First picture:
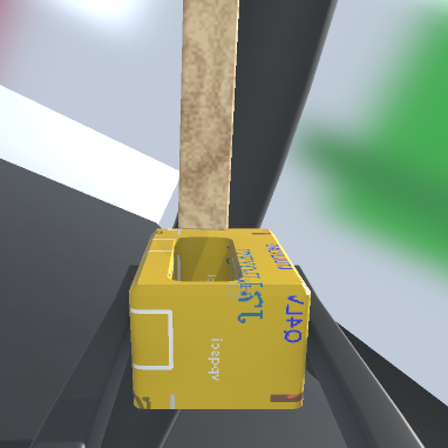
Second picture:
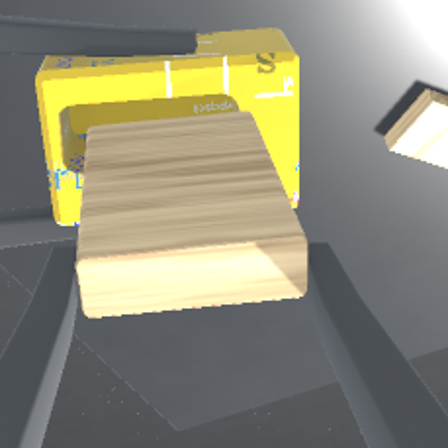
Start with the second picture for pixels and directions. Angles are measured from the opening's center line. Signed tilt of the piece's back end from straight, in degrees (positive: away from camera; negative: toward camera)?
+2°

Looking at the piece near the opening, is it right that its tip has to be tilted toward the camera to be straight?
No

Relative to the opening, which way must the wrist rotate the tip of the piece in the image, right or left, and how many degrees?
Right, 2 degrees

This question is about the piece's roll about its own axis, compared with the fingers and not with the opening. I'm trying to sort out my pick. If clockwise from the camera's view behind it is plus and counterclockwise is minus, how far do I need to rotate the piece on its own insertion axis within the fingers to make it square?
4°

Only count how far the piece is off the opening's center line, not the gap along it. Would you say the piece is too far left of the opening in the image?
No

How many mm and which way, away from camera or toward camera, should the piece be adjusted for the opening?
1.3 mm away from the camera.

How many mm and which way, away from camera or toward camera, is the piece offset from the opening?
1.3 mm toward the camera.
